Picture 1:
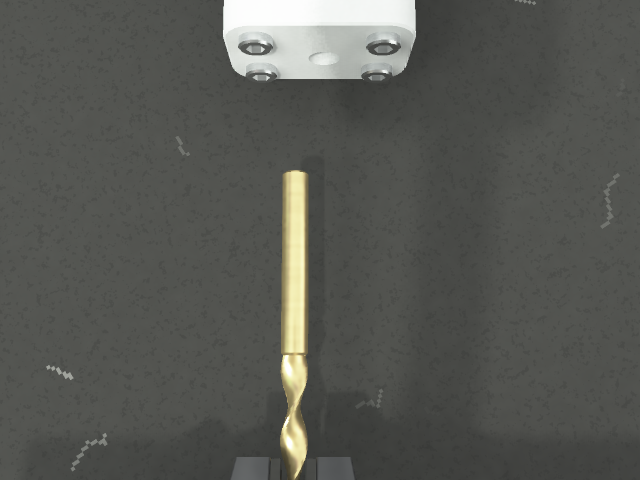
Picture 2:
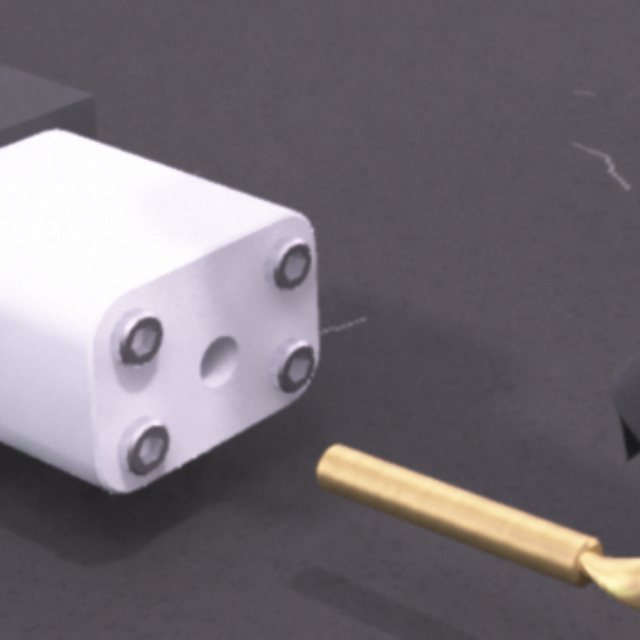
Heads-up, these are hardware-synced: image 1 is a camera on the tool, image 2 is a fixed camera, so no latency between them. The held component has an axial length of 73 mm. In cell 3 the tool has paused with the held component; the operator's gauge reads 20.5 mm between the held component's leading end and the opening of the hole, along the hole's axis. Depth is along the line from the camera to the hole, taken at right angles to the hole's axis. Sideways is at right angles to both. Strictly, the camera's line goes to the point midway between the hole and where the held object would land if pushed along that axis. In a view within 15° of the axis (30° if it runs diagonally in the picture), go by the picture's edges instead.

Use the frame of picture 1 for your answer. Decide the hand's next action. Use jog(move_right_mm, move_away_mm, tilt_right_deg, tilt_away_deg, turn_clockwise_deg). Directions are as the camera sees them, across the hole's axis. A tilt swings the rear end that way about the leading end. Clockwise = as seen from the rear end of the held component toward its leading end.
jog(5.1, -3.0, 0, 2, 0)
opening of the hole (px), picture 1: (324, 58)
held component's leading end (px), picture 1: (295, 172)
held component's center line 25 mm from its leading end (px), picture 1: (294, 311)
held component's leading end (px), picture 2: (330, 466)
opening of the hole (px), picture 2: (219, 361)
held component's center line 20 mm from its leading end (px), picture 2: (484, 524)
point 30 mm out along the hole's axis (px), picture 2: (436, 448)
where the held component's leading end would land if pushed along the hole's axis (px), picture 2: (185, 405)
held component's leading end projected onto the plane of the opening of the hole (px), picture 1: (296, 65)
